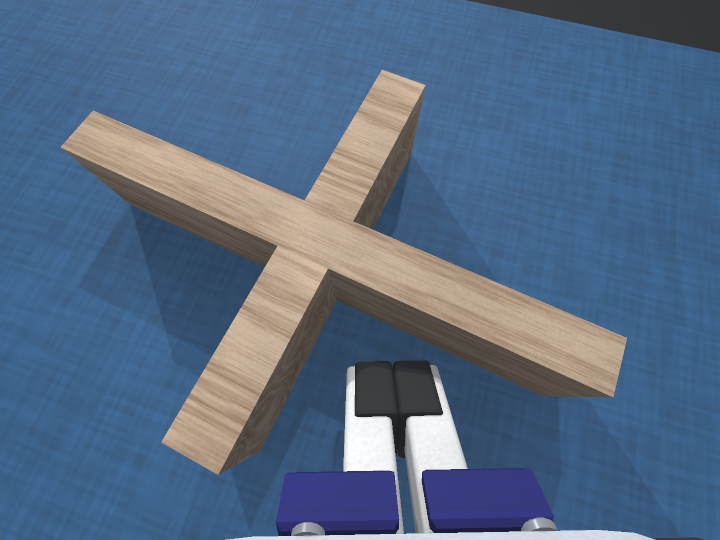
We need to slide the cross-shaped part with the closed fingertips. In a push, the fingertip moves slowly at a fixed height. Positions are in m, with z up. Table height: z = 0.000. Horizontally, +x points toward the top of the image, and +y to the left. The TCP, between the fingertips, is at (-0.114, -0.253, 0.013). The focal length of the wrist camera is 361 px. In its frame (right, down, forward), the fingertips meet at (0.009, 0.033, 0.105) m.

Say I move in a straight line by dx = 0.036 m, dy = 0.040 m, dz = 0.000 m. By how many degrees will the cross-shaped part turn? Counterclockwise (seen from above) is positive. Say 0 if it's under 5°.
-23

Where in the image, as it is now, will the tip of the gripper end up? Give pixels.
(264, 265)

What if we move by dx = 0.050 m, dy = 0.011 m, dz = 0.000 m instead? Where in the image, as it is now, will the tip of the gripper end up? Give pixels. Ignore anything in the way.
(355, 227)

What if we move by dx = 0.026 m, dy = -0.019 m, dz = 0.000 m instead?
(451, 294)

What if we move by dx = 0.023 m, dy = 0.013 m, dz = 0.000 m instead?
(348, 305)

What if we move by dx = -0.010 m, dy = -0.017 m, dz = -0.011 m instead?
(444, 418)
